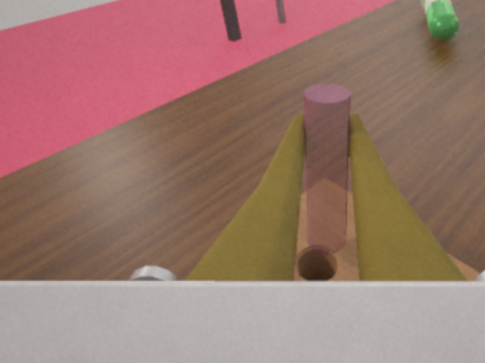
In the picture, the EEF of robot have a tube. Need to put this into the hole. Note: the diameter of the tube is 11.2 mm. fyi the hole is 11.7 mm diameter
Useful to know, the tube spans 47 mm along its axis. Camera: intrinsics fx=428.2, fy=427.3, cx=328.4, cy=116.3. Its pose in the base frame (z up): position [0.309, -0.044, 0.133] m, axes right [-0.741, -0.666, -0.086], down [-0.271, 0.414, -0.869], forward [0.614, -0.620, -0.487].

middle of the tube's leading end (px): [326, 241]
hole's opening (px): [317, 263]
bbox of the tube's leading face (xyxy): [309, 229, 344, 254]
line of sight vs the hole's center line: 37 deg
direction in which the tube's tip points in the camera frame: [0.00, 0.89, 0.46]
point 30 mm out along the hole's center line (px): [317, 188]
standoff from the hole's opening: 6 mm
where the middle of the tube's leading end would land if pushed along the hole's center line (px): [326, 253]
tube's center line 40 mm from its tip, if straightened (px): [328, 129]

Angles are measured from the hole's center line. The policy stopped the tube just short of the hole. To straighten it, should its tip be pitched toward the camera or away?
Its tip should be pitched away from the camera.

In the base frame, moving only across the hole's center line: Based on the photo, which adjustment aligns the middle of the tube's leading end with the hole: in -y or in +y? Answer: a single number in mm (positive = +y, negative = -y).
4

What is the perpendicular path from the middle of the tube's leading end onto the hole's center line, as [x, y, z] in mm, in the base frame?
[-0.3, 4.3, 0.0]

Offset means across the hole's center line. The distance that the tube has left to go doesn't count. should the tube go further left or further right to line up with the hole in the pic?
further left

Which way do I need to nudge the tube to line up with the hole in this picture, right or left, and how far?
Left, 3 mm

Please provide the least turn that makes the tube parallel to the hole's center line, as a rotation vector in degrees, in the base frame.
[-5, -5, -1]

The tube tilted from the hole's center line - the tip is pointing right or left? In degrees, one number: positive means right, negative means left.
0

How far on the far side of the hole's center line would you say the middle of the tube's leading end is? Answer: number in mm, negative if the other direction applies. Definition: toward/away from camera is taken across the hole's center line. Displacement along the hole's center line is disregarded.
3

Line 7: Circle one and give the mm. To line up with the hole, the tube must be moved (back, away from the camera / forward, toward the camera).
Forward, toward the camera, 3 mm

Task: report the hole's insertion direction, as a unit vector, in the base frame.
[0.13, 0.00, -0.99]
